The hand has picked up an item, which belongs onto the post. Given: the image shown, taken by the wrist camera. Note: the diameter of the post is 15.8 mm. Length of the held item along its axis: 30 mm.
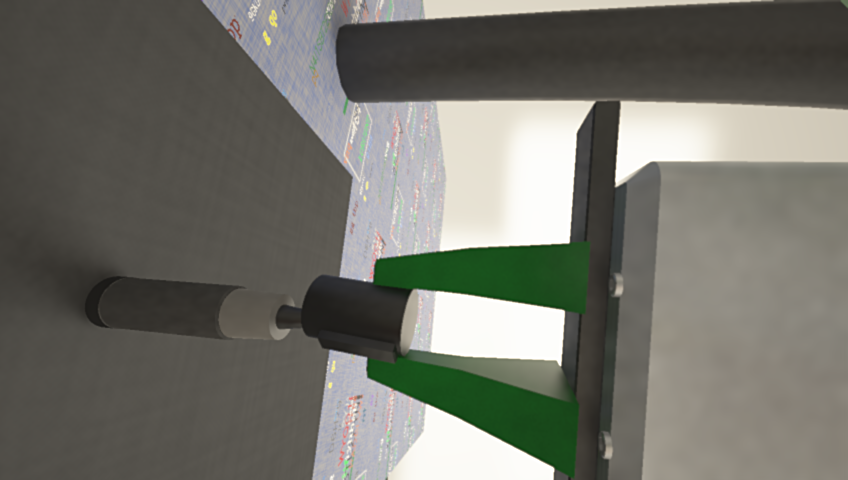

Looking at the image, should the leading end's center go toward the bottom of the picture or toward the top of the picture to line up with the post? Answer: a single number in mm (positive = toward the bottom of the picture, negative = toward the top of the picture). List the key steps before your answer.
Leading end at [318, 305], post at [314, 319]
Gap along the axis ≈ 1.0 mm
Pushed straight on, it lands at [315, 305]
Its miss has a component of 14.7 px toward the top of the picture
Scale that way ≈ 3.29 px/mm
Offset = 14.7 / 3.29 = 4.5 mm
Final answer: 4.5
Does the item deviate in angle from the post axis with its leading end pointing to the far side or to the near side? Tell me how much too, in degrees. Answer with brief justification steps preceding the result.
Leading end at [318, 305]
30 mm back along its center line: [410, 321]
If it were straight, that would be at [411, 312]
The difference has a component of 0.4 px to the near side
At about 0.62 px/mm, that's 0.4 / 0.62 = 0.6 mm
Its tail end leans asin(0.6 / 30) = 1° that way, so its leading end points to the far side
Final answer: far side, 1 deg
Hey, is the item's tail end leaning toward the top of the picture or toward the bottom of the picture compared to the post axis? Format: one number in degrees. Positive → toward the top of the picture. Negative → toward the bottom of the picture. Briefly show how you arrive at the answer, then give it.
Leading end at [318, 305]
30 mm back along its center line: [410, 321]
If it were straight, that would be at [411, 312]
The difference has a component of 9.0 px toward the bottom of the picture
At about 3.46 px/mm, that's 9.0 / 3.46 = 2.6 mm
Its tail end leans asin(2.6 / 30) = 5° that way, so its leading end points toward the top of the picture
Final answer: -5
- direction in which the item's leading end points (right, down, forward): [-0.97, -0.12, 0.20]
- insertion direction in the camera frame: [-0.99, -0.04, 0.17]
